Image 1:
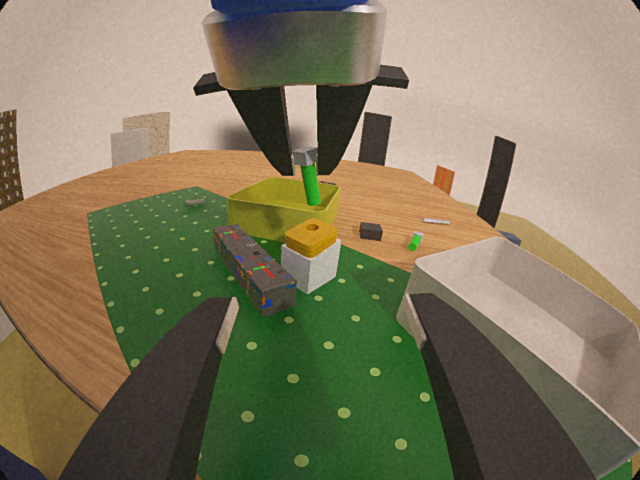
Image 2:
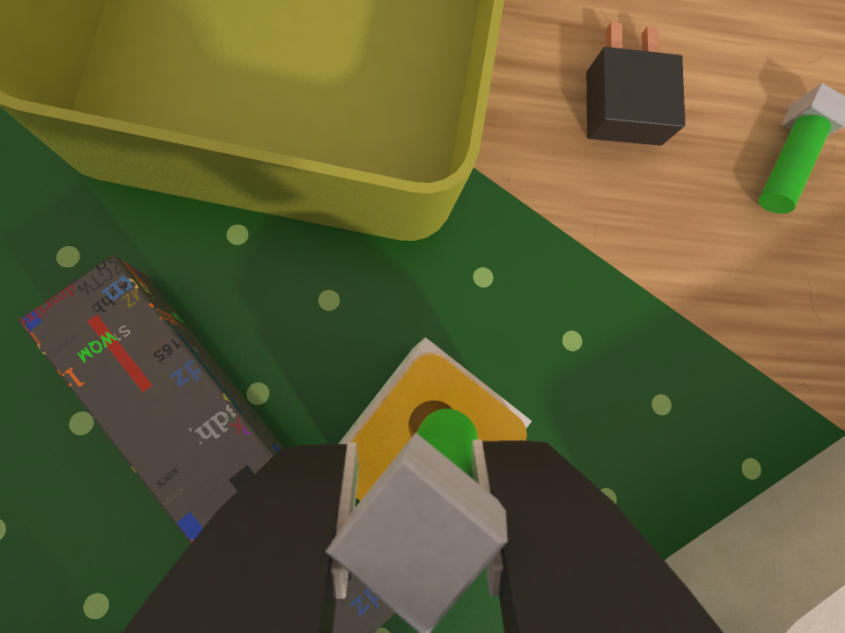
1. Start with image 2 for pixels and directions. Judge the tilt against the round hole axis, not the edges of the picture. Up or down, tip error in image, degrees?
Up 3°
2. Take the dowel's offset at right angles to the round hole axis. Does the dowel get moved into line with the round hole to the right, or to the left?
left
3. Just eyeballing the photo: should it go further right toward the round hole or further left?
It should go further left.
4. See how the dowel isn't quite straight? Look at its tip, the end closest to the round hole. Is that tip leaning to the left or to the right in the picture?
Right
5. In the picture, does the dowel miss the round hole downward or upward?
It misses upward in the picture.
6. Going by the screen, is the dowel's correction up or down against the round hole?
The correction is down on the screen.
